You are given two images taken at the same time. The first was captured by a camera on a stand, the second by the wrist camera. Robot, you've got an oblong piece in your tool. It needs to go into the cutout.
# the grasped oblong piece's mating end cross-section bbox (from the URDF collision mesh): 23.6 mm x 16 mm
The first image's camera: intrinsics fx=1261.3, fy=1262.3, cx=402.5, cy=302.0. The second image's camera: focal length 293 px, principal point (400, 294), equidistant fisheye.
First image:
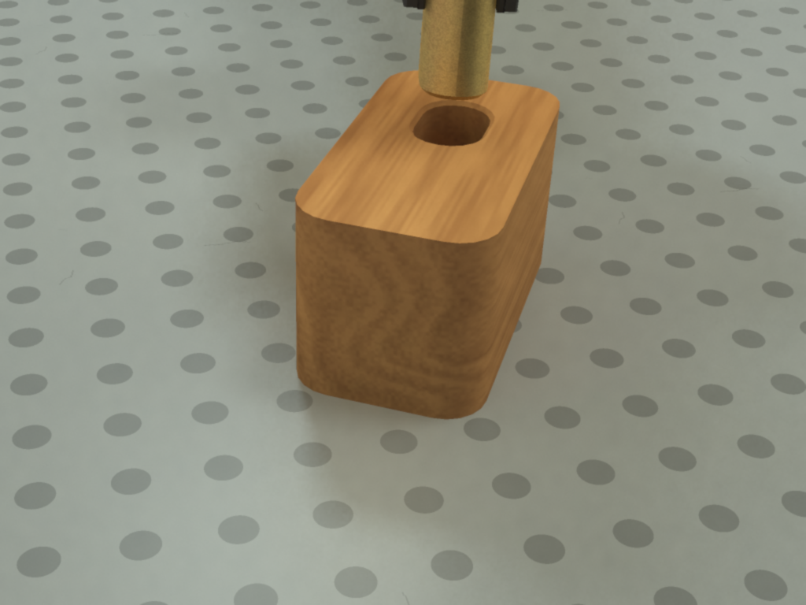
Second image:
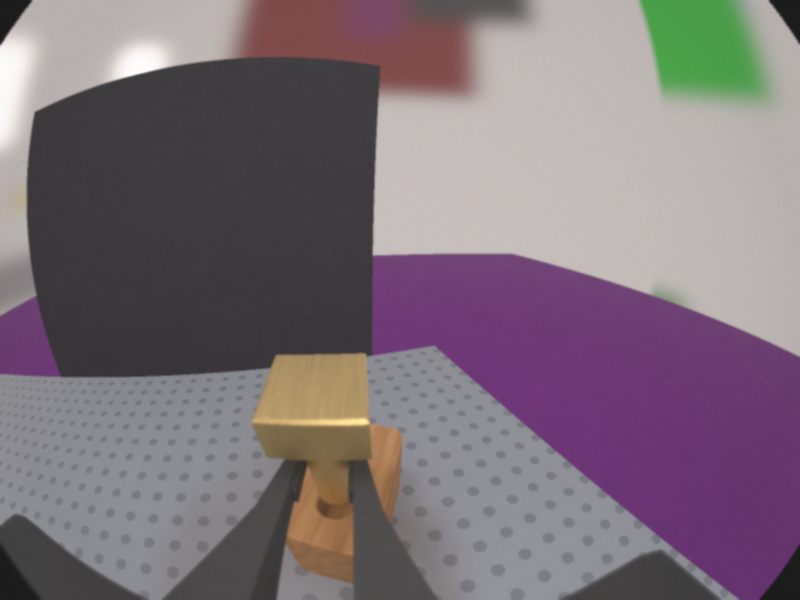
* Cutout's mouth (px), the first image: (452, 122)
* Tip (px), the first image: (452, 86)
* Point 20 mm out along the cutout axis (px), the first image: (457, 43)
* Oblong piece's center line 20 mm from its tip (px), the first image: (459, 1)
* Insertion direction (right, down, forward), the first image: [-0.04, 0.84, 0.55]
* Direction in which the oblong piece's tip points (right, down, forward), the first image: [-0.07, 0.89, 0.45]
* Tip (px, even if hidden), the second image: (336, 483)
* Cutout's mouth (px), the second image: (337, 496)
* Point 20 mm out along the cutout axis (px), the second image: (332, 471)
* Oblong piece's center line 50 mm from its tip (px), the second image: (318, 406)
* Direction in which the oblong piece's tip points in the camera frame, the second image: [-0.02, 0.92, 0.39]
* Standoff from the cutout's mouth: 9.8 mm
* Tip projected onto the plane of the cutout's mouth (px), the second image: (338, 494)
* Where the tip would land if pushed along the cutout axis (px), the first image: (449, 124)
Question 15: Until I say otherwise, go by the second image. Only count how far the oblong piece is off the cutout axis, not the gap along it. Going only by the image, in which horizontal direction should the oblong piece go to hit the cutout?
Leftward
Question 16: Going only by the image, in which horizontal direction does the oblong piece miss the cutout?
Rightward
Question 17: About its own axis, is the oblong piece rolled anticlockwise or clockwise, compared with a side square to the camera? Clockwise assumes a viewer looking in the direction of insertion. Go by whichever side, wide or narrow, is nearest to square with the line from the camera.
Clockwise
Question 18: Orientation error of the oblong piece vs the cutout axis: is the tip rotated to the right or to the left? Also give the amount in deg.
Right, 3°
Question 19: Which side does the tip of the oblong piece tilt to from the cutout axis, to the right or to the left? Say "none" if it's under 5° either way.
none
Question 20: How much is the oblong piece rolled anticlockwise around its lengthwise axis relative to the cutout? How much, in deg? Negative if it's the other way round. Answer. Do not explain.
17
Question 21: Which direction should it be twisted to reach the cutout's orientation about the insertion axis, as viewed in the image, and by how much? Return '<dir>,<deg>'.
clockwise,17
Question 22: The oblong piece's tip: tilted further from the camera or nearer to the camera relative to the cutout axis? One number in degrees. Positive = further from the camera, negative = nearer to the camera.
6
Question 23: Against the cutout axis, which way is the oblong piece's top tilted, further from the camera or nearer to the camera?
Nearer
